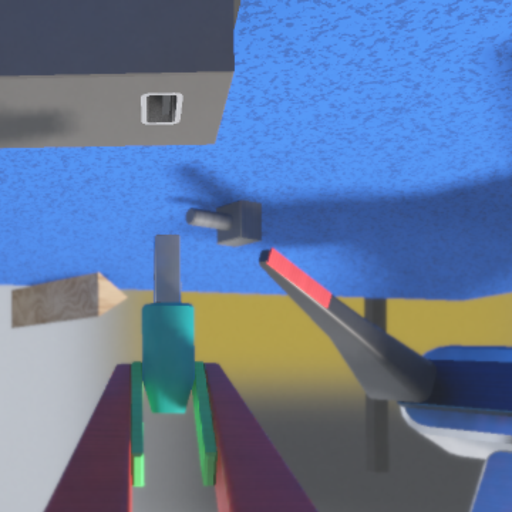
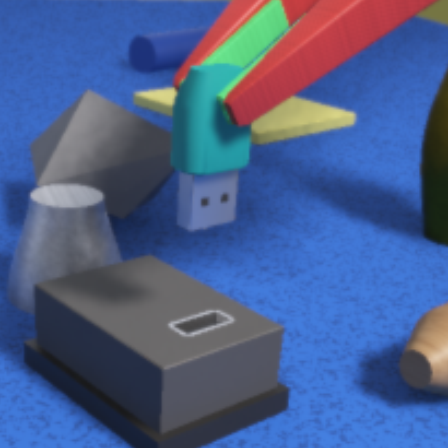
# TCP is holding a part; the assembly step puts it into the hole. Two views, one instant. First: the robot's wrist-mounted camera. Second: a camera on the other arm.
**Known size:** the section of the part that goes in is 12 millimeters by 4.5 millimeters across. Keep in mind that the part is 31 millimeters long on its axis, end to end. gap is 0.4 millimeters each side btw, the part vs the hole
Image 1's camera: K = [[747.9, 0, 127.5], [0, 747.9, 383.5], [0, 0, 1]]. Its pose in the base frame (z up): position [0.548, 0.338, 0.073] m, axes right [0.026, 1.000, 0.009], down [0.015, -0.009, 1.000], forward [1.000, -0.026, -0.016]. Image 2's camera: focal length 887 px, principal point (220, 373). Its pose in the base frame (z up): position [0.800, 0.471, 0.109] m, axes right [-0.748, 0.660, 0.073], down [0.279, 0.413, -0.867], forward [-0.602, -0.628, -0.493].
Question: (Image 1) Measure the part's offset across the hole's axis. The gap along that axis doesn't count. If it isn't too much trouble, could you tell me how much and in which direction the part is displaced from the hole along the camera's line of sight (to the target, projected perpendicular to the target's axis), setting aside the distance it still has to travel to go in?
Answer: 1 mm away from the camera
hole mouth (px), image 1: (161, 109)
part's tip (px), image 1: (166, 241)
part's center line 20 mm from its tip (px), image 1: (167, 352)
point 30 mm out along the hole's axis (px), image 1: (162, 276)
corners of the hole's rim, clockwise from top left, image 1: (146, 95), (177, 94), (174, 122), (146, 122)
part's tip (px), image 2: (205, 223)
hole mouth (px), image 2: (201, 322)
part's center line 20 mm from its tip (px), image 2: (212, 125)
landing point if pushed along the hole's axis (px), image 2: (198, 325)
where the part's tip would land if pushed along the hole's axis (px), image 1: (165, 112)
